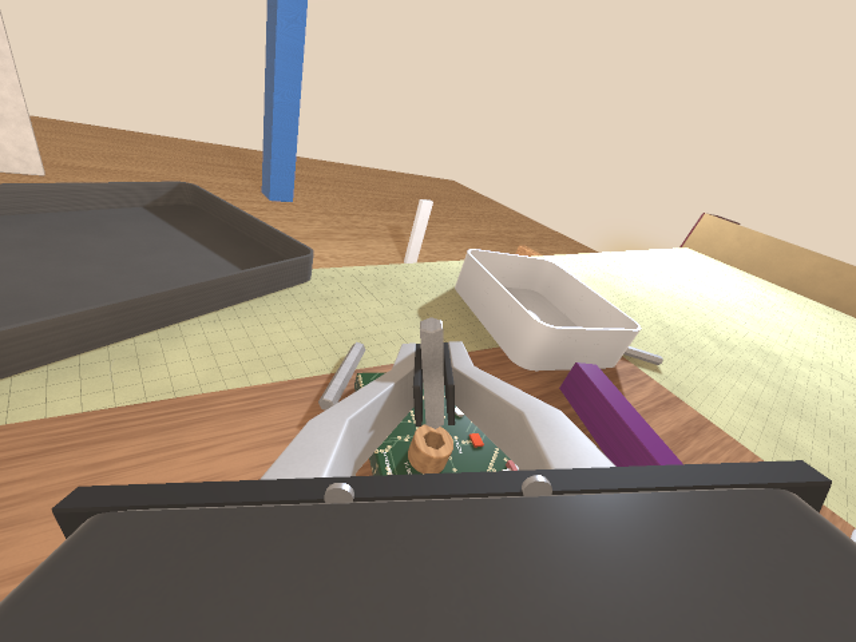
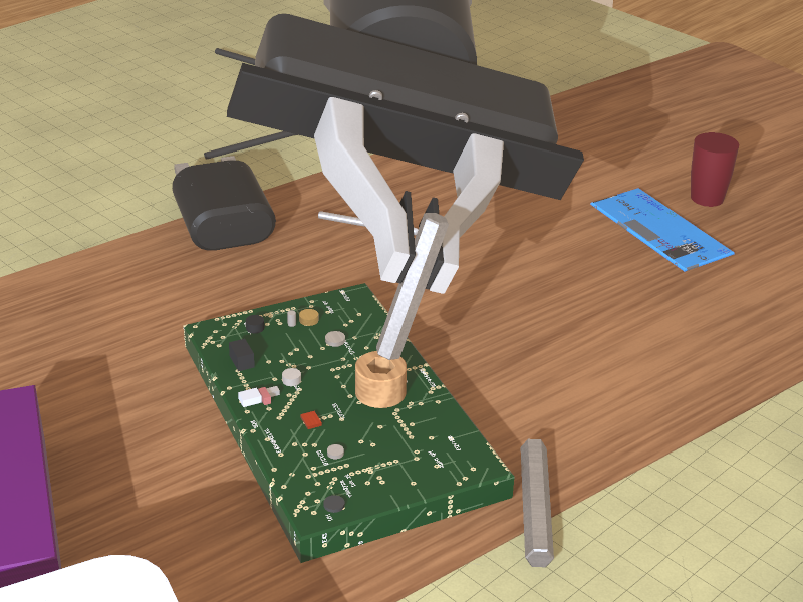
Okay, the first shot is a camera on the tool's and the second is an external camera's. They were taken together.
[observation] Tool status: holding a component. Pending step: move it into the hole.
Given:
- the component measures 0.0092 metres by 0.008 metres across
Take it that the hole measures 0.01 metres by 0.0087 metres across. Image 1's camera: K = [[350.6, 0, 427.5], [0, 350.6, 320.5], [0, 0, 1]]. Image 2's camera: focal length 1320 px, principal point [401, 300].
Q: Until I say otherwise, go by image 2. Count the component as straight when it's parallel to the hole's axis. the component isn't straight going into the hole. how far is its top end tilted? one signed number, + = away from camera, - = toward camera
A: +8°
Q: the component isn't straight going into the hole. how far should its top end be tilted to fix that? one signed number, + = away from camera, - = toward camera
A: -8°
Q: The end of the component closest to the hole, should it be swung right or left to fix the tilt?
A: It should be swung right.
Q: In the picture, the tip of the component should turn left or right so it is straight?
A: right
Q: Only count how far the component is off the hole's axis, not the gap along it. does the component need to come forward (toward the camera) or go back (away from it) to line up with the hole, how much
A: back, 3.5 mm
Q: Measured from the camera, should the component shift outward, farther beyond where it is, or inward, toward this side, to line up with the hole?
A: Outward
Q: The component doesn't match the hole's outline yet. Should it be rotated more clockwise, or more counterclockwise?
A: It should be rotated more counterclockwise.
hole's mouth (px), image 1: [434, 439]
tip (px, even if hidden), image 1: [435, 421]
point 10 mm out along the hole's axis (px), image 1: [440, 424]
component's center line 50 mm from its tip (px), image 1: [431, 333]
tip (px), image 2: [387, 354]
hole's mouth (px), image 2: [381, 365]
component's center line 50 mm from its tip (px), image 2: [432, 228]
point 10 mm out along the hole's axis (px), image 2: [381, 342]
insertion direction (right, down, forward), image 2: [-0.02, 0.82, 0.57]
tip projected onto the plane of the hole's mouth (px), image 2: [387, 371]
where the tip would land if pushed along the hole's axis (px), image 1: [430, 432]
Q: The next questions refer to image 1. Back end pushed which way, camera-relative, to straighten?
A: Away from the camera.
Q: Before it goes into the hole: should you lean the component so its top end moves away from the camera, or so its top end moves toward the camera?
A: away
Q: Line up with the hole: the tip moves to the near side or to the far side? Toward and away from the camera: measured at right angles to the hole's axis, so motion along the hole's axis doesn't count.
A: near side
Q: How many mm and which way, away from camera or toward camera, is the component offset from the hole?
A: 2.9 mm away from the camera.
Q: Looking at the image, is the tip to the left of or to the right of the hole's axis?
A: left
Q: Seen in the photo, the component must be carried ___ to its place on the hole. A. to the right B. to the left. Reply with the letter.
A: A
